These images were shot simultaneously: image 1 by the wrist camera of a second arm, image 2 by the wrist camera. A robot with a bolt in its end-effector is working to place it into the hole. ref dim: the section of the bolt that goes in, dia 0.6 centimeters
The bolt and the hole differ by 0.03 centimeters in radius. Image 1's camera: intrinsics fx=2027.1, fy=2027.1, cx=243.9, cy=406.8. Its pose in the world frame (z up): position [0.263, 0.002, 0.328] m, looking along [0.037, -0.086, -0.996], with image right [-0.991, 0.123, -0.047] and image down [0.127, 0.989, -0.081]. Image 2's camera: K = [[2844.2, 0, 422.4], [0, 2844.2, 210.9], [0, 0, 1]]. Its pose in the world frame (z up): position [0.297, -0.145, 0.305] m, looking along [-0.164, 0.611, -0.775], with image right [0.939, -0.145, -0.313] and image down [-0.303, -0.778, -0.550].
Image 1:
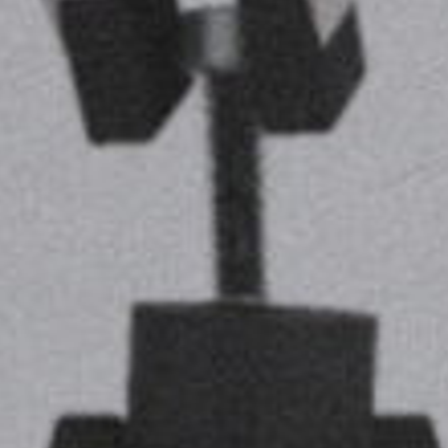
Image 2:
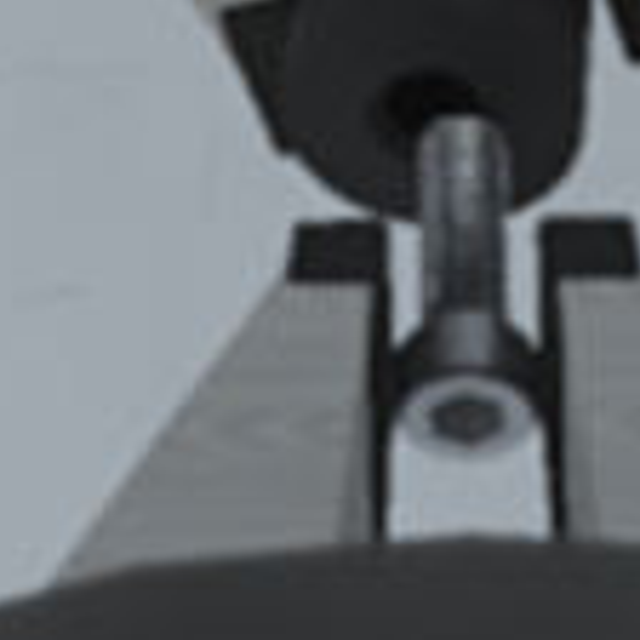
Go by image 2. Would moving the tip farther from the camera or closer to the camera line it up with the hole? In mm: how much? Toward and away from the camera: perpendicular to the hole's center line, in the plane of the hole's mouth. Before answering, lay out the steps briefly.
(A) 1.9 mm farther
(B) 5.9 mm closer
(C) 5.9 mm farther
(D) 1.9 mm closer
Image 2: tip at (461, 146), hole at (432, 119)
Image 1: tip at (240, 302), hole at (254, 309)
Let g be the gap along the axis, d the offset away from image 2's camera, and s the offset to the right in image 2
s ≈ 2.2 mm
In image 2 it looks 1.6 mm out along the axis: 0.69 g + 0.73 d - 0.01 s = 1.6
In image 1 it looks 0.5 mm out along the axis: 1.0 g + 0.06 d + 0.03 s = 0.5
Solving: g = 0.3 mm, d = 1.9 mm
=> D
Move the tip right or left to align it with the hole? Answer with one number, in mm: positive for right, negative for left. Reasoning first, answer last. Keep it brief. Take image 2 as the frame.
Tip at (461, 146), hole at (432, 119)
Gap along the axis ≈ 0.4 mm
Pushed straight in, it lands at (462, 142)
Its miss has a component of 32.3 px right
Scale that way ≈ 14.52 px/mm
Offset = 32.3 / 14.52 = 2.2 mm
=> -2.2
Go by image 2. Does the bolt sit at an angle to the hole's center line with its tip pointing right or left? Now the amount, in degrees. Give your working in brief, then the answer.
Tip at (461, 146)
20 mm back along its center line: (465, 361)
If it were straight, that would be at (438, 360)
The difference has a component of 27.6 px right
At about 15.62 px/mm, that's 27.6 / 15.62 = 1.8 mm
Its rear end leans asin(1.8 / 20) = 5° that way, so its tip points left
=> left, 5°
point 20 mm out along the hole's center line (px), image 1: (266, 72)
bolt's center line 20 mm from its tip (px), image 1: (232, 68)
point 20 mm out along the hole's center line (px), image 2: (406, 332)
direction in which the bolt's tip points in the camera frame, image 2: [0.00, -0.71, 0.71]
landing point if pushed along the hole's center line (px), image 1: (240, 307)
